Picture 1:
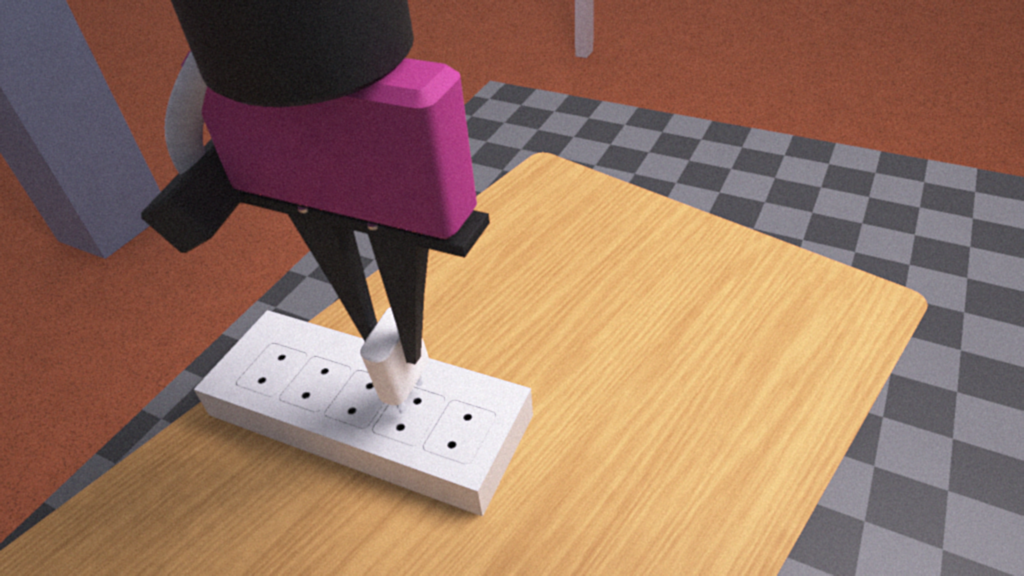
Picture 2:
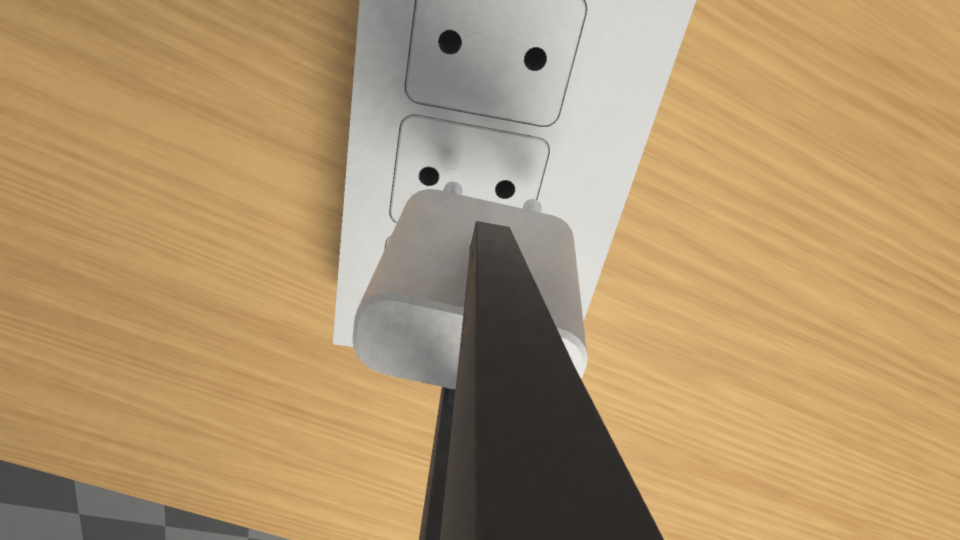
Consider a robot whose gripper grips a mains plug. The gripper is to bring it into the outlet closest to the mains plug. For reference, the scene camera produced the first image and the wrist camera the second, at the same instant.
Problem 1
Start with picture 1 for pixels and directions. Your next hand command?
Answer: Tilt the mains plug's rear end 3° right and 5° away from the camera, pivoting on its tip. Shift the mains plug 3.6 mm left and 4.9 mm toward the camera. Then guide it straight in.
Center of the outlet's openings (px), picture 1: [409, 414]
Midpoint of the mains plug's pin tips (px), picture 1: [411, 397]
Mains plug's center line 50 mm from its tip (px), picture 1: [391, 342]
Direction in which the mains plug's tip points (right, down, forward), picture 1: [0.10, 0.65, 0.75]
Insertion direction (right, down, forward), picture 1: [0.07, 0.72, 0.69]
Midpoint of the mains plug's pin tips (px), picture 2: [493, 197]
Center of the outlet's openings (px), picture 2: [467, 183]
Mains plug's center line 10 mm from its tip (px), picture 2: [490, 216]
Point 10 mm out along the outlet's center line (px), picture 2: [467, 200]
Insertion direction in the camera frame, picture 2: [-0.01, -0.52, 0.85]
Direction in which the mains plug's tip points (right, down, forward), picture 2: [0.09, -0.52, 0.85]
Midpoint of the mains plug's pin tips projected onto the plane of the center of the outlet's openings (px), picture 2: [491, 185]
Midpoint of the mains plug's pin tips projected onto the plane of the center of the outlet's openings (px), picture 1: [413, 405]
